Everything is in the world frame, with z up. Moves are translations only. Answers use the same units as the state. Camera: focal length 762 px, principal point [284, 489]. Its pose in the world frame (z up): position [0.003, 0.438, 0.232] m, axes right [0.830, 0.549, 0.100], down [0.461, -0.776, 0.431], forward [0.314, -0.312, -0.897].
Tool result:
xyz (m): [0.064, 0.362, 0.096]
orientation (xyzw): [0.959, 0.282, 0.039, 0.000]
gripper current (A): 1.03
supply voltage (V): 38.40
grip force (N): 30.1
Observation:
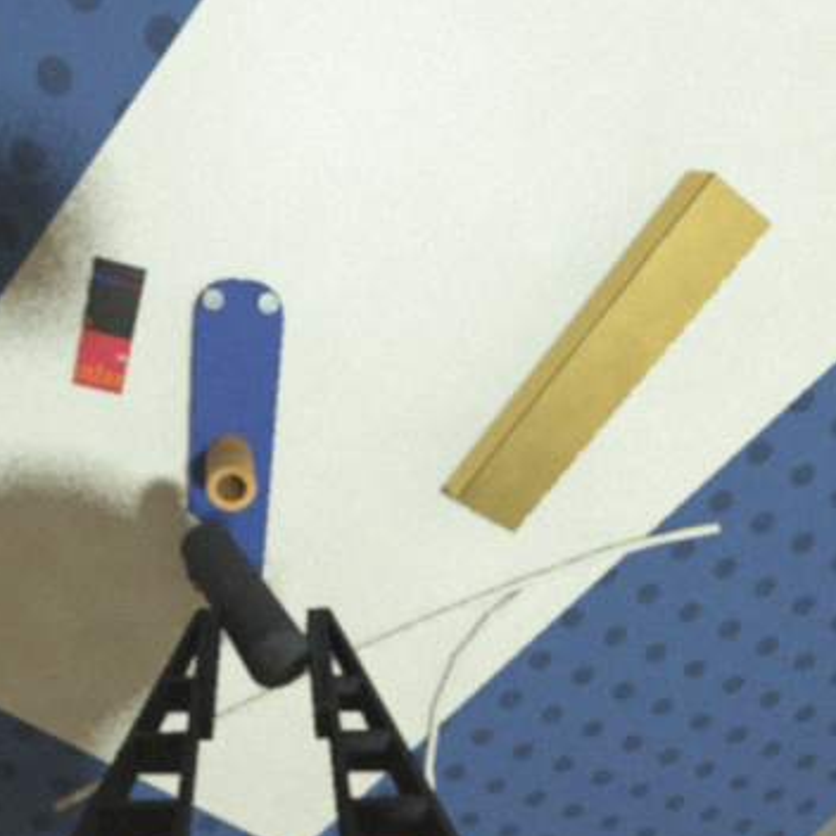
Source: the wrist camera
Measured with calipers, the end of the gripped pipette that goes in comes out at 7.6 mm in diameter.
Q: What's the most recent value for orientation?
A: [0.959, 0.282, 0.039, 0.000]
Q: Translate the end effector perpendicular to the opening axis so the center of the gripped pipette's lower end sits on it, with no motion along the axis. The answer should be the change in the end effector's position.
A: [0.010, 0.010, 0.000]
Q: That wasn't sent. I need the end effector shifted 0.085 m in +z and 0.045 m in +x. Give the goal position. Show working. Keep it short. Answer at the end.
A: Now at [0.064, 0.362, 0.096]
Move by [0.045, 0.000, 0.085]
x: 0.064 + 0.045 = 0.109
y: 0.362 + 0.000 = 0.362
z: 0.096 + 0.085 = 0.181
=> [0.109, 0.362, 0.181]
